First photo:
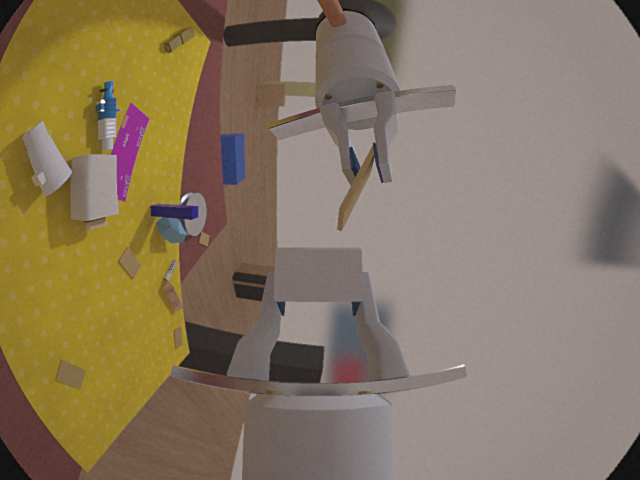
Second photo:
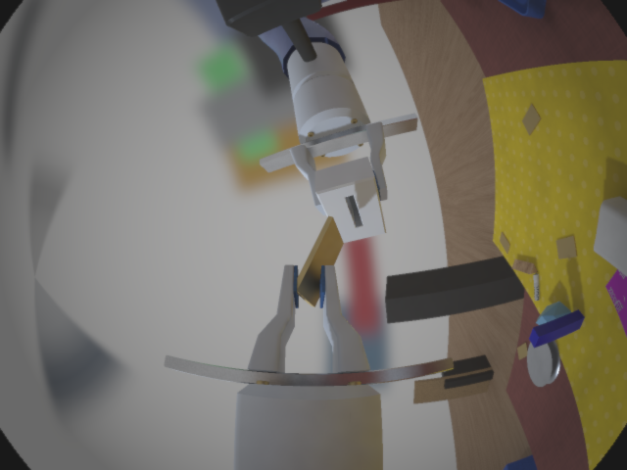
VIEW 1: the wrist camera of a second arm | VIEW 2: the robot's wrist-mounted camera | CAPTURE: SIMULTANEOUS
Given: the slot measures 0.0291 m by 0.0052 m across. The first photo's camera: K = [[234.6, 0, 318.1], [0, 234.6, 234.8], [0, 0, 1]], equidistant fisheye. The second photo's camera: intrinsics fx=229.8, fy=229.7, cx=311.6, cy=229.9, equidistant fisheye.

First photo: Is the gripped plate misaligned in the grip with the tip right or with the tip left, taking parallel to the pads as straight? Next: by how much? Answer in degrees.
Left, 24 degrees
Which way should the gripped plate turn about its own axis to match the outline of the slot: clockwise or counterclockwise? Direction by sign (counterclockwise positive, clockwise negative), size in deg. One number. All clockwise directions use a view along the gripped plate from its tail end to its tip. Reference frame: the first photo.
+3
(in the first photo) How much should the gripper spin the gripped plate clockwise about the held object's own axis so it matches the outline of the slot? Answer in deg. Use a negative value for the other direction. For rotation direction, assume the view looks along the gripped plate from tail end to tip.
-3
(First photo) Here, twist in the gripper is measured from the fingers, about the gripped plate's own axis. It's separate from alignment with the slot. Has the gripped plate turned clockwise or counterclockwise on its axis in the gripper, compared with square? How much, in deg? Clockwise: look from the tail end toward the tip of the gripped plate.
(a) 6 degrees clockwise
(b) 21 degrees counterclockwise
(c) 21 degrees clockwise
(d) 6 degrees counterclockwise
b
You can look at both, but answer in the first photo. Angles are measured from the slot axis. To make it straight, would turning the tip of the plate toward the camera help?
No
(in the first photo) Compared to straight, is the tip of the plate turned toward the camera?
Yes
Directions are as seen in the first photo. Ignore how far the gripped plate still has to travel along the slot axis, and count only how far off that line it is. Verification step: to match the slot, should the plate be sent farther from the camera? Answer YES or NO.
YES
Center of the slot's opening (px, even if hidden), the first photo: (317, 257)
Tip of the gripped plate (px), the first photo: (340, 221)
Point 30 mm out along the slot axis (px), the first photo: (318, 203)
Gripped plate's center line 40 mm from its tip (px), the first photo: (369, 164)
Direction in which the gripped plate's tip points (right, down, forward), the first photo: [-0.46, 0.84, -0.29]
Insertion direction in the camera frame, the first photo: [0.00, 0.96, -0.28]
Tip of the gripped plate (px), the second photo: (336, 230)
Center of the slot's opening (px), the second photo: (354, 212)
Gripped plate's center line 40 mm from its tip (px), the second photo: (307, 293)
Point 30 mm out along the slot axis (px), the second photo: (361, 251)
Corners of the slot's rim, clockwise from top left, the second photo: (345, 197), (353, 195), (363, 225), (355, 227)
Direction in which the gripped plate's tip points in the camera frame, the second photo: [0.42, -0.81, 0.42]
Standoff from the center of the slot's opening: 17.1 mm
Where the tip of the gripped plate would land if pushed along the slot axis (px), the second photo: (334, 209)
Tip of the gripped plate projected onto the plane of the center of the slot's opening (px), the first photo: (341, 254)
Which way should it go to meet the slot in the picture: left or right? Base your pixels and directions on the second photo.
Right
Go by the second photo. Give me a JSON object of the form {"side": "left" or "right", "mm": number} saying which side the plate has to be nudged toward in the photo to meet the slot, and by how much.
{"side": "right", "mm": 12.3}
